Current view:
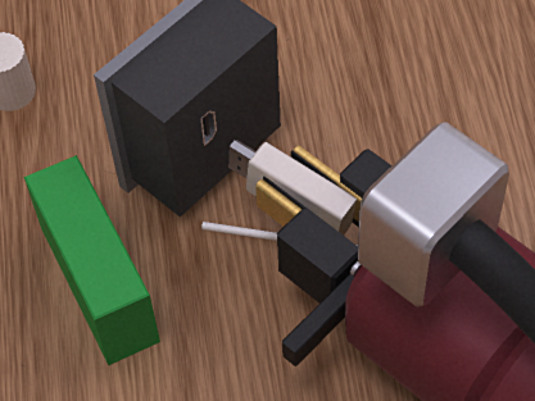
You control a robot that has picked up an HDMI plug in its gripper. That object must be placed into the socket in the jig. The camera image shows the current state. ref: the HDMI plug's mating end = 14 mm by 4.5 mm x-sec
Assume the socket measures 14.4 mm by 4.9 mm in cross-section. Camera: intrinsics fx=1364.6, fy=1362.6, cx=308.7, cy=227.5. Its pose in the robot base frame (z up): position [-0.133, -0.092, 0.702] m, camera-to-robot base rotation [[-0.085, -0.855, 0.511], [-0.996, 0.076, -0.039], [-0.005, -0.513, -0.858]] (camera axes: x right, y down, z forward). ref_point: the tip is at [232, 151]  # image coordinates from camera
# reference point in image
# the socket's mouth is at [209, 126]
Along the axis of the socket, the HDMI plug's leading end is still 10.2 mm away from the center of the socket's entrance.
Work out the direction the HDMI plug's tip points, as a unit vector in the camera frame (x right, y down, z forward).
[-0.83, -0.52, 0.19]
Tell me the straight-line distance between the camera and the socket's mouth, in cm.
44.8 cm
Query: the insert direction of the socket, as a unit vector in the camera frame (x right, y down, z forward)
[-0.74, -0.57, 0.35]
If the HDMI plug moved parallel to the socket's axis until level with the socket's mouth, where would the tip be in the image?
[210, 134]
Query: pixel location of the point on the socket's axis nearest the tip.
[231, 143]
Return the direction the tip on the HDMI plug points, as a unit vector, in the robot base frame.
[0.62, 0.78, 0.11]
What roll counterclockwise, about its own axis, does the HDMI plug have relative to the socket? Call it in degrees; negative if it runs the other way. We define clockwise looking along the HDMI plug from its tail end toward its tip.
0.0
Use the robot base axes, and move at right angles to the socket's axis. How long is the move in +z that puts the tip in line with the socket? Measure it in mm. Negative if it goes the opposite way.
4.7
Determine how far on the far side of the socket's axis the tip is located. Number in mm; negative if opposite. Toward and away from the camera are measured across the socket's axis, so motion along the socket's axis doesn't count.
4.3
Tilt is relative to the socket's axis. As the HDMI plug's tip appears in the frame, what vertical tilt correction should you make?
Tip tilted up
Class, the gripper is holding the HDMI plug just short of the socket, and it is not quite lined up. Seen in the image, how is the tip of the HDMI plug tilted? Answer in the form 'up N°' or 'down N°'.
down 5.1°
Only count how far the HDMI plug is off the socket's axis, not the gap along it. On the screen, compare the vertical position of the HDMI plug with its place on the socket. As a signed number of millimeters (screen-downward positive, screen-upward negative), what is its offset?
+1.9 mm
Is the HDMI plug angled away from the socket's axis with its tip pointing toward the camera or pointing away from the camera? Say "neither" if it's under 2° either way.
Toward
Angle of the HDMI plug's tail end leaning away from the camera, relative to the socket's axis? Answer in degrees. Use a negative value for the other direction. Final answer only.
9.4
